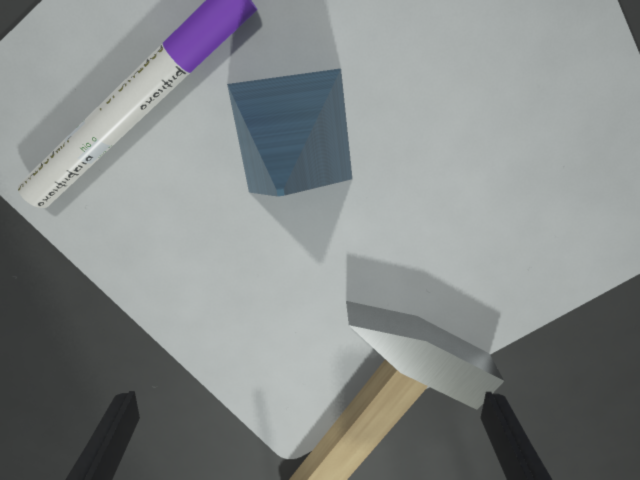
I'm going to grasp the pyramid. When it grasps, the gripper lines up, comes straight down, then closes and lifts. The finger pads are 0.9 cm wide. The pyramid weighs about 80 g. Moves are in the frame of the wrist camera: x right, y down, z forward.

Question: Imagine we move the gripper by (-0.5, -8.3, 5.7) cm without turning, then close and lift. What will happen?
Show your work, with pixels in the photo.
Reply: Open fingertips: (183, 136) and (419, 139)
Their height above the table: 4.8 cm
Way in: clear.
The fingers overlap it by 3.4 cm from their tips.
Width at the pads: 2.6 cm
Once gripped, the pads press on it about 15° from head-on.
Weight: about 80 g
Center of mass: (290, 144), 0.8 cm horizontally from the middle of where it's gripped
The pads can hold that.
Answer: It's held firmly, and lifts cleanly.

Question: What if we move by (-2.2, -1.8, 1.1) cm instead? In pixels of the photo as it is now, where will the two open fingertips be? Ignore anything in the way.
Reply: (75, 326) and (392, 327)
